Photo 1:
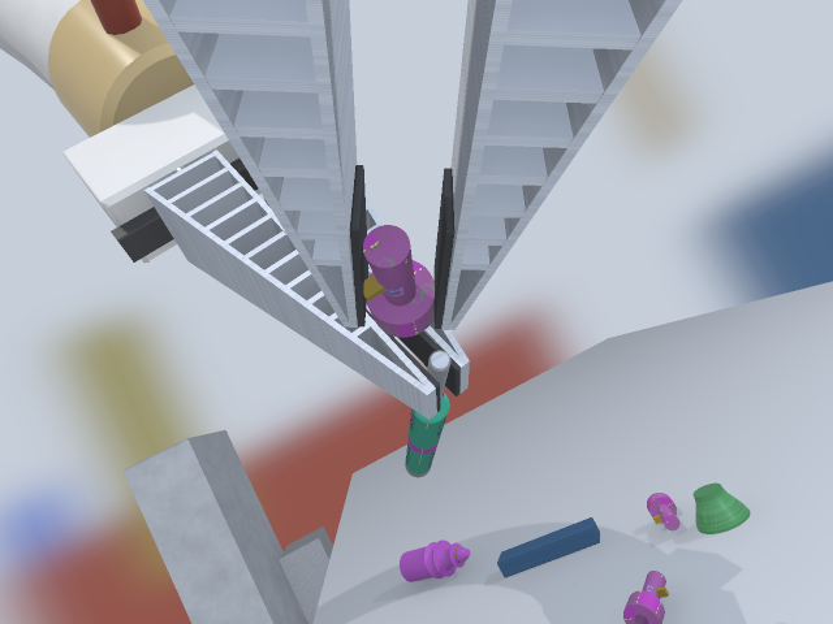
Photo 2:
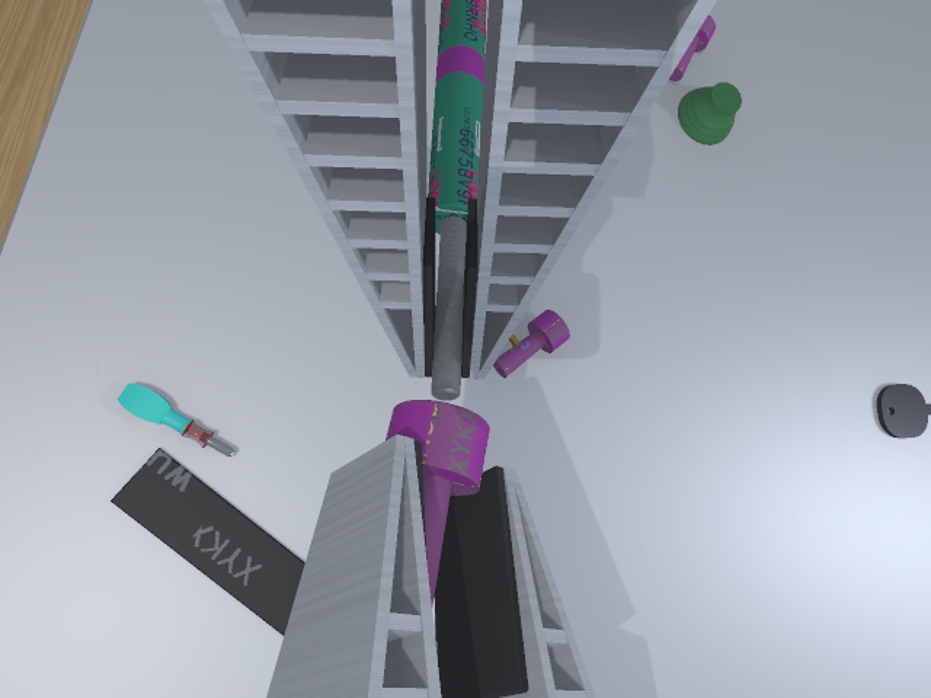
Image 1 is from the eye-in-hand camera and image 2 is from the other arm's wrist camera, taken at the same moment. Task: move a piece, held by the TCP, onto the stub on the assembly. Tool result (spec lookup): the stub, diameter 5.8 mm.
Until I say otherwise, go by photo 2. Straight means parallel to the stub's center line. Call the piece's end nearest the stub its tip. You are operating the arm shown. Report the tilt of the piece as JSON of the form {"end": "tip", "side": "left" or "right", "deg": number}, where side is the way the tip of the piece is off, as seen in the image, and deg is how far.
{"end": "tip", "side": "right", "deg": 9}
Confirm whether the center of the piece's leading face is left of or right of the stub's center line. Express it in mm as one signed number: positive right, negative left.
-0.5
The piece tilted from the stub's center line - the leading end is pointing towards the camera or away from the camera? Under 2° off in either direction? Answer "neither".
neither
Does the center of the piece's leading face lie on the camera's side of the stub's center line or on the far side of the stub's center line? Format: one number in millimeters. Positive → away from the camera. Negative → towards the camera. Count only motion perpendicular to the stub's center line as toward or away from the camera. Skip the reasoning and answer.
-14.3
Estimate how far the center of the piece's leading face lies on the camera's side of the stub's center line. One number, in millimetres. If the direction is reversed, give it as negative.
+14.3
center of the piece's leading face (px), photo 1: (404, 306)
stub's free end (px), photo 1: (440, 360)
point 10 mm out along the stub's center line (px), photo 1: (443, 346)
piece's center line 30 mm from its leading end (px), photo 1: (389, 256)
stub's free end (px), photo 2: (445, 396)
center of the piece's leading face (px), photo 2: (441, 419)
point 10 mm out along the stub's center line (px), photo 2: (443, 445)
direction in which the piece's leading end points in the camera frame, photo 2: [0.18, -0.88, 0.44]
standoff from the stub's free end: 10.1 mm
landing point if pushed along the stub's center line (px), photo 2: (444, 365)
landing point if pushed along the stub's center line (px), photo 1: (403, 322)
